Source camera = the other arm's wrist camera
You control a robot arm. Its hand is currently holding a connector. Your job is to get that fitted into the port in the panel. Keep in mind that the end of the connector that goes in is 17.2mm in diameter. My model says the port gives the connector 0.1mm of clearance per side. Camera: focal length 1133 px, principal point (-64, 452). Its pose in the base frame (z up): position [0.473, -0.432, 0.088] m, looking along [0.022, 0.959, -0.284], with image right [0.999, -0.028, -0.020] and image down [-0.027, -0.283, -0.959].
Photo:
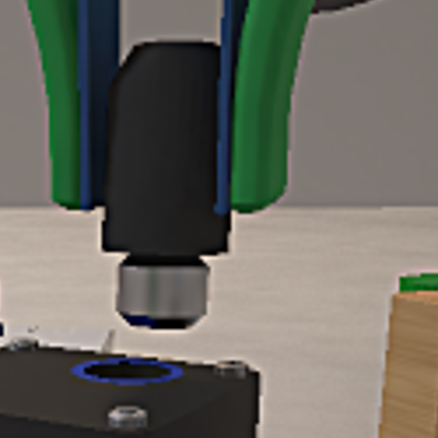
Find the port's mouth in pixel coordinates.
(127, 371)
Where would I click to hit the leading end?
(160, 325)
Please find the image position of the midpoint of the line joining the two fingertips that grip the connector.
(166, 206)
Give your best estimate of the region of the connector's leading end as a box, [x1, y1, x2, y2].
[128, 321, 191, 329]
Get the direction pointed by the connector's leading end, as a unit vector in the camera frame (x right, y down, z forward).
[-0.01, 0.97, 0.23]
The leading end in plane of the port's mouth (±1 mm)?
No
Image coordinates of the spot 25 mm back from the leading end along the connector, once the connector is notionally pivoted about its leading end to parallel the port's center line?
(164, 192)
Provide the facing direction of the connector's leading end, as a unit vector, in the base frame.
[-0.04, -0.06, -1.00]
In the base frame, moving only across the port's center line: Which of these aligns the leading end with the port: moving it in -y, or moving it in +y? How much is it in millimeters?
Can't tell exactly from this view: probably between 2.0 mm -y and 9.0 mm +y. I'd look again from closer, or from another side.
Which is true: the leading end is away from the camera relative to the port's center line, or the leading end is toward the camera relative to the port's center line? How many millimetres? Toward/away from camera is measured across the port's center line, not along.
Hard to tell from this view: somewhere between 16.0 mm toward and 2.0 mm toward. A closer look or another angle would help.
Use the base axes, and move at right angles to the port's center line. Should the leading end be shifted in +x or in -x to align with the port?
-x
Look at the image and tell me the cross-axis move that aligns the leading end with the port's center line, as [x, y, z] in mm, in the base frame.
[-4.8, 6.5, 0.0]
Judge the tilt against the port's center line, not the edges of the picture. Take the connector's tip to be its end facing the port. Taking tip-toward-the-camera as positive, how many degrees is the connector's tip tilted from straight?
4 degrees
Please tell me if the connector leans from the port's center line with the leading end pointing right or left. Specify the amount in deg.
Left, 1°
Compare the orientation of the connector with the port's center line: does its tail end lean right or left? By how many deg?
Right, 1°
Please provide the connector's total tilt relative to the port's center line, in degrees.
4°
